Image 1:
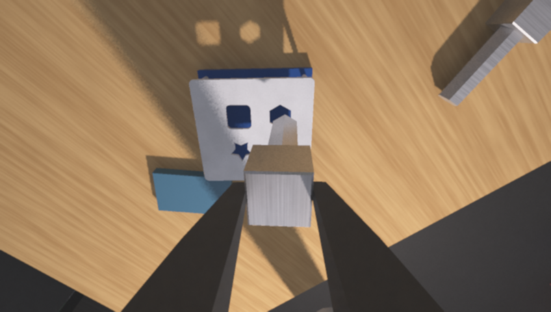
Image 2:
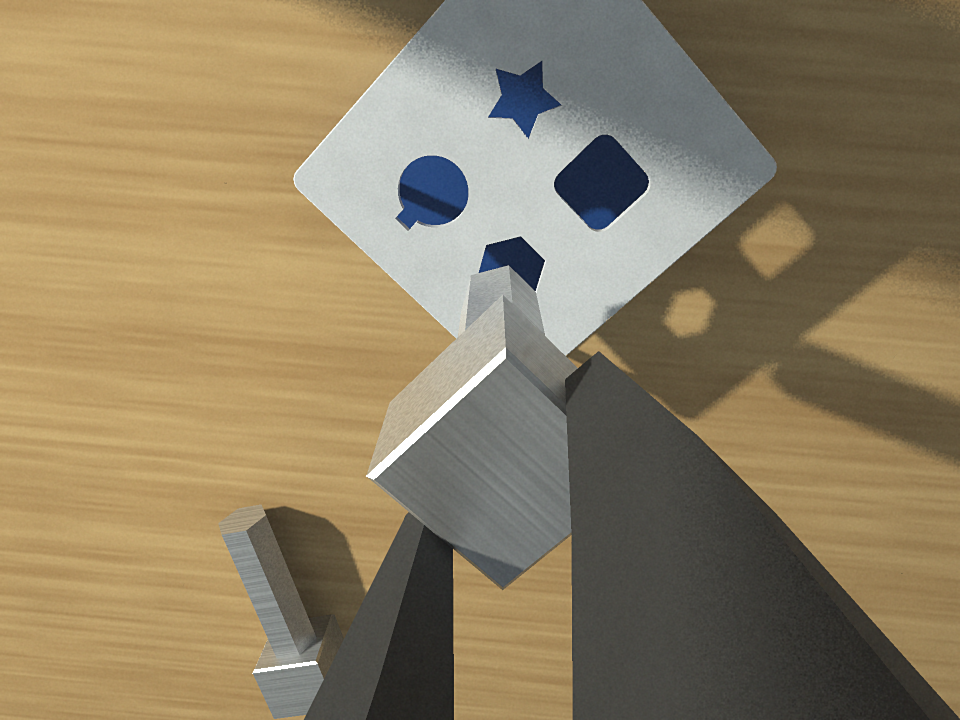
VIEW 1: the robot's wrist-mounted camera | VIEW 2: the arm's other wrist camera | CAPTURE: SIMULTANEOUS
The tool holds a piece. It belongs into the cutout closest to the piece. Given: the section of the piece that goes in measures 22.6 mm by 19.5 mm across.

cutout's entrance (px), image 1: [280, 116]
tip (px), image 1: [284, 127]
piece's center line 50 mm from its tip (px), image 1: [282, 153]
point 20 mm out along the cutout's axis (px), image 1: [280, 123]
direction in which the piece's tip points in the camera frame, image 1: [0.08, -0.45, 0.89]
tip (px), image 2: [498, 302]
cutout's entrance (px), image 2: [511, 270]
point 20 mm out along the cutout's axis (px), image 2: [510, 288]
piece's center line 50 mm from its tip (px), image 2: [500, 363]
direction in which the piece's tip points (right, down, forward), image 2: [0.01, -0.36, 0.93]
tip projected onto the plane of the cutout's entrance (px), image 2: [501, 275]
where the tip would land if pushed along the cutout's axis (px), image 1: [284, 117]
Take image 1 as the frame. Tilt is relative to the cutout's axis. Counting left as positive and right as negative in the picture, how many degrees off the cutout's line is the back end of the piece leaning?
3°
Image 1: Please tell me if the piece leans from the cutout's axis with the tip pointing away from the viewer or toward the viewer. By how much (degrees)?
0°
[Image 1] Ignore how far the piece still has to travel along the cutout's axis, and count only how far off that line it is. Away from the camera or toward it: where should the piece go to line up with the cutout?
Toward it
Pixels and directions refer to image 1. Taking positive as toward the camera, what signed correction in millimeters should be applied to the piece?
+1.0 mm
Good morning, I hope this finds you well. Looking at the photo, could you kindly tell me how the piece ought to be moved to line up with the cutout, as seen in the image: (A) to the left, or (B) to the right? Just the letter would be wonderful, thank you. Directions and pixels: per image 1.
A
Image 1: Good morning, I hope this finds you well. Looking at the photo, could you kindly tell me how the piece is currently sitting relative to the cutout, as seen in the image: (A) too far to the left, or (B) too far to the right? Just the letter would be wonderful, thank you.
B
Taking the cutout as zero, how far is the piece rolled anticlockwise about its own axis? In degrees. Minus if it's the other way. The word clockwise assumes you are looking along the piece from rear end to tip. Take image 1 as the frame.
0
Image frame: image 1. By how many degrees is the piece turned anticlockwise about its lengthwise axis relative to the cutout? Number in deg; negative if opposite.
0
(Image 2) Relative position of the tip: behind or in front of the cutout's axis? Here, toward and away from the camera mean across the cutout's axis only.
behind
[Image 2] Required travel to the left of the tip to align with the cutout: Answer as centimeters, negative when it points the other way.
-0.31
